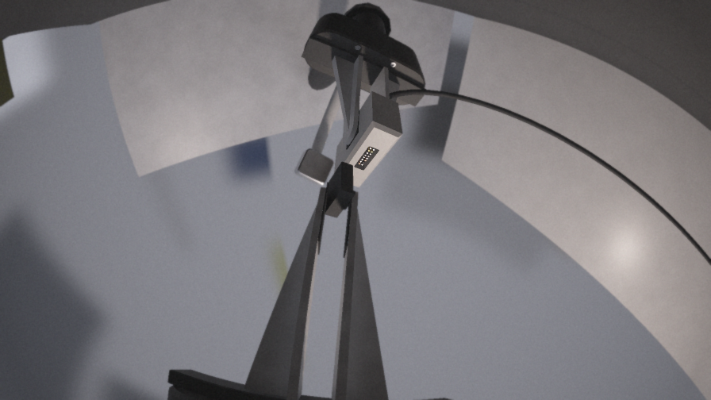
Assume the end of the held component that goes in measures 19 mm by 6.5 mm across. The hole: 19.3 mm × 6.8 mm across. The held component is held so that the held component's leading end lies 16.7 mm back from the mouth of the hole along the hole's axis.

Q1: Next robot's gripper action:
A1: Swing the held component's rear end 3° left and 3° away from the camera, pivoting on its leading end. Shift the held component 14.1 mm right and 3.9 mm away from the camera. Then slide it straight in.
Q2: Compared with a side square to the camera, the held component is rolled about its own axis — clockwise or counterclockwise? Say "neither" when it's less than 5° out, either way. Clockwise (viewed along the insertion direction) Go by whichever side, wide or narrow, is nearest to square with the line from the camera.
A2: clockwise
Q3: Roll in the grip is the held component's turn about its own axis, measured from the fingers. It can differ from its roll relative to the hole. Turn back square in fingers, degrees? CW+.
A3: -20°
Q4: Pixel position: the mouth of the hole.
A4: [366, 158]
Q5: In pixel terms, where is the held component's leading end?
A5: [339, 174]
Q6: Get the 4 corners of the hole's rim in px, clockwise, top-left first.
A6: [369, 145], [379, 150], [363, 170], [353, 166]
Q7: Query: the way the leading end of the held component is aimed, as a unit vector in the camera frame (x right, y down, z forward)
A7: [-0.03, -0.78, 0.62]
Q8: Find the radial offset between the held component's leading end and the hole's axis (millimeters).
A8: 14.6 mm
